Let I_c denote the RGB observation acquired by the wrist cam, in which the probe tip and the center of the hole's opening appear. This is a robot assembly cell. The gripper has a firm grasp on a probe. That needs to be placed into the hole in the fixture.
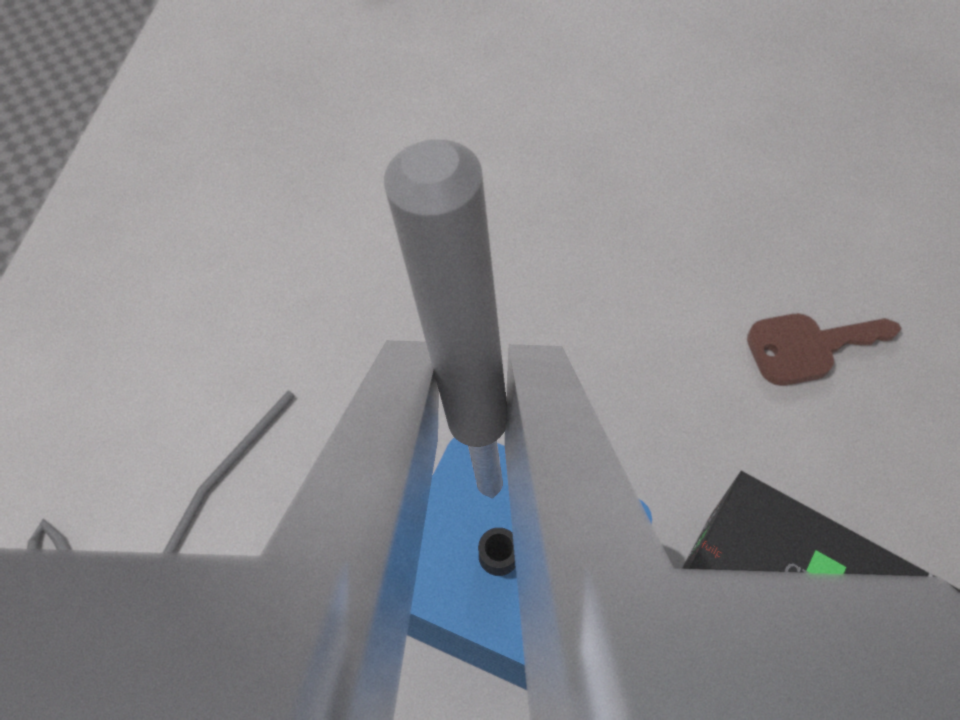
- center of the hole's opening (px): [498, 547]
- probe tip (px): [492, 496]
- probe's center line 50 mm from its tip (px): [469, 374]
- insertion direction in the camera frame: [0.01, 0.50, 0.86]
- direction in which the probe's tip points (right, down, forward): [0.08, 0.48, 0.87]
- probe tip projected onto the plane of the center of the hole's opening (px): [492, 528]
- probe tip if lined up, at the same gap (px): [499, 517]
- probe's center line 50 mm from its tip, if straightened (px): [492, 367]

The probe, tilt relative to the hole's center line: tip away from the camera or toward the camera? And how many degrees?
away, 1°

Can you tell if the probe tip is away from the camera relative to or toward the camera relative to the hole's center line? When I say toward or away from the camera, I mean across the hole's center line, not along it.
away

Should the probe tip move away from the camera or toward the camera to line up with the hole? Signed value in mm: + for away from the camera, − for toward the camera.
-4.2
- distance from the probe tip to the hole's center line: 4.4 mm
